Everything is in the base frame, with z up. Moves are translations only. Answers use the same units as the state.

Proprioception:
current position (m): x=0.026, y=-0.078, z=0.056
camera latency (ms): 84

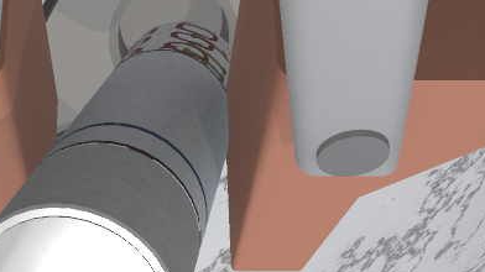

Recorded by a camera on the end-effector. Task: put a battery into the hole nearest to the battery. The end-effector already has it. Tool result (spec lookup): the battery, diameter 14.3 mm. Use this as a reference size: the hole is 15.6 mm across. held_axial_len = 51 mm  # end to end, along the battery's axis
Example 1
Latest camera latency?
84 ms
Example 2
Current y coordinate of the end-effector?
-0.078 m
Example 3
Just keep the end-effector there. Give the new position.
x=0.026, y=-0.078, z=0.056
